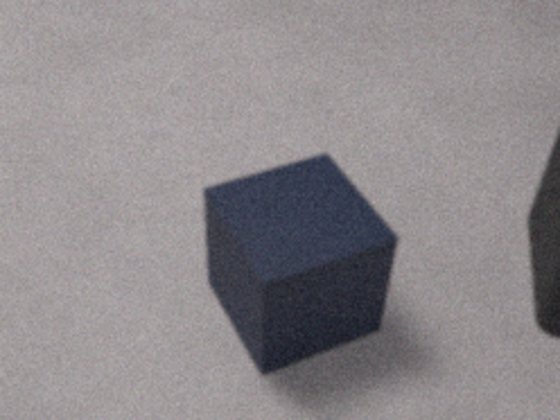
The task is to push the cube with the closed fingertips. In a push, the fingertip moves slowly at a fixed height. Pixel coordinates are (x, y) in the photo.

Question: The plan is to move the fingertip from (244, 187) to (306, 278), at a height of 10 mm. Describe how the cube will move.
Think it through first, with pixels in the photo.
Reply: In the photo, it goes mostly down.
The center of mass is at (294, 262). Projected to the push's height, it's at (292, 292).
The push's line passes right of the center of mass.
Pushing down, right of the center of mass, turns it clockwise.
Answer: It slides, and turns clockwise by about 35° (seen from above).
